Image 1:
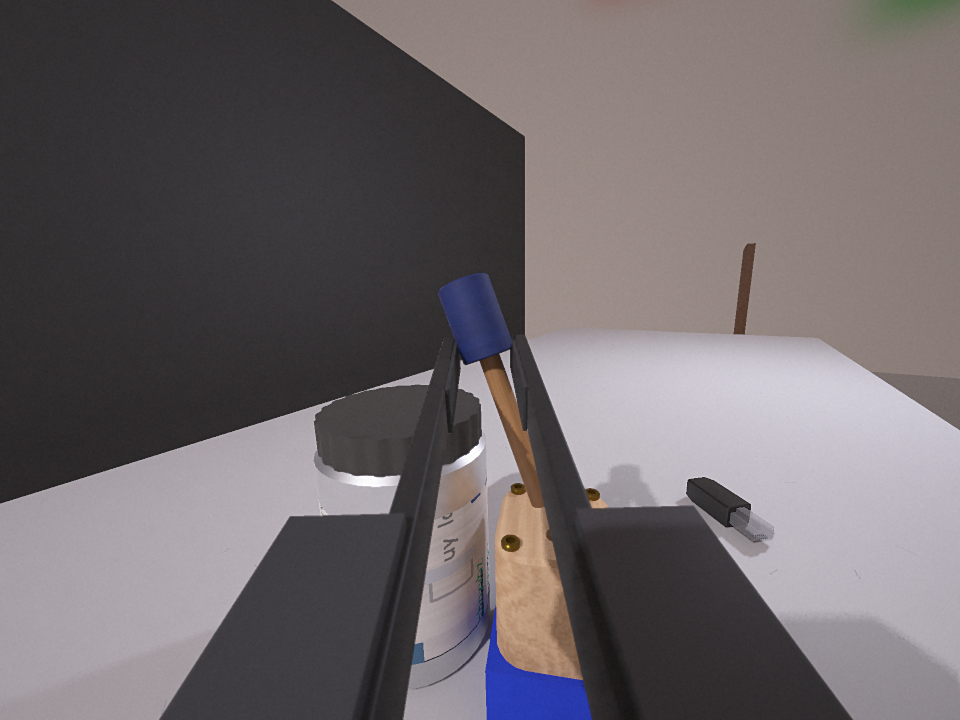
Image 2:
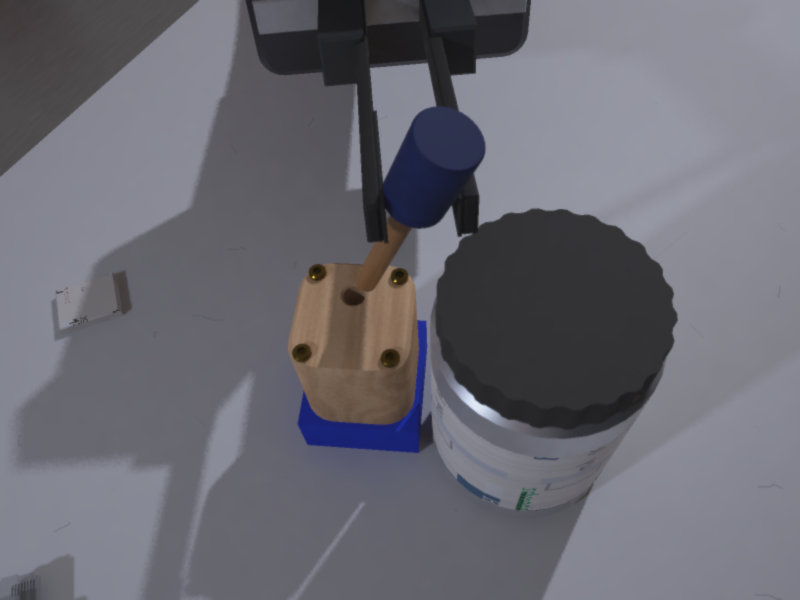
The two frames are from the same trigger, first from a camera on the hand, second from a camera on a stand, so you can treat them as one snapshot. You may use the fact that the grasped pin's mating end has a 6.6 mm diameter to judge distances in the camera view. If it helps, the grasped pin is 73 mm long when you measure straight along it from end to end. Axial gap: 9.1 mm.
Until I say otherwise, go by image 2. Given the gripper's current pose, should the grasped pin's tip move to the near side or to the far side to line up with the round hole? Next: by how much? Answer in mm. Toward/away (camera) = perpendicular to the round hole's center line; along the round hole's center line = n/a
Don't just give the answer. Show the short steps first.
Image 2: tip at (365, 282), round hole at (354, 294)
Image 1: tip at (542, 503), round hole at (557, 533)
Let g be the gap along the axis, d the offset away from image 2's camera, and s the offset to the right in image 2
s ≈ 4.2 mm
In image 2 it looks 3.0 mm out along the axis: 0.55 g + 0.83 d - 0.02 s = 3.0
In image 1 it looks 7.9 mm out along the axis: 0.8 g - 0.57 d - 0.19 s = 7.9
Solving: g = 9.2 mm, d = -2.4 mm
So: far side, 2.4 mm
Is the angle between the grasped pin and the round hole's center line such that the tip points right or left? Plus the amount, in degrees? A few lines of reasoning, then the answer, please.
Tip at (365, 282)
50 mm back along its center line: (415, 195)
If it were straight, that would be at (345, 165)
The difference has a component of 62.4 px right
At about 4.22 px/mm, that's 62.4 / 4.22 = 14.8 mm
Its top leans asin(14.8 / 50) = 17° that way, so its tip points left
So: left, 17°
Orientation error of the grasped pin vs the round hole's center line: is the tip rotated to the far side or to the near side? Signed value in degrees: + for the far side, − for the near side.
12
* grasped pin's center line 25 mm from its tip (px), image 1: (515, 428)
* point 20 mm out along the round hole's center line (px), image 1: (558, 474)
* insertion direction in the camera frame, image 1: [0.03, 0.98, 0.20]
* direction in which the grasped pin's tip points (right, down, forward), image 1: [0.34, 0.94, 0.02]
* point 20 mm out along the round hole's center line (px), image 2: (346, 257)
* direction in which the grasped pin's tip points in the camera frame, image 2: [-0.29, 0.38, 0.88]
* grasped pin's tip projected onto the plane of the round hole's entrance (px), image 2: (368, 298)
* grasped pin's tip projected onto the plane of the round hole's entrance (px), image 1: (541, 529)
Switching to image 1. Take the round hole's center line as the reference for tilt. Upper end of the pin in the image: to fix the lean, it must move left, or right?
right
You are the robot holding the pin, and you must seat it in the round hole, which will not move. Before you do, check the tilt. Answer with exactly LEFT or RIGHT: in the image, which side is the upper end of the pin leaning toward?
LEFT
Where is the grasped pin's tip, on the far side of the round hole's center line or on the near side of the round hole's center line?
far side
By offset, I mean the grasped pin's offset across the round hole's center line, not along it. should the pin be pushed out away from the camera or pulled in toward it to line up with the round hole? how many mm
pulled in toward the camera, 1.1 mm
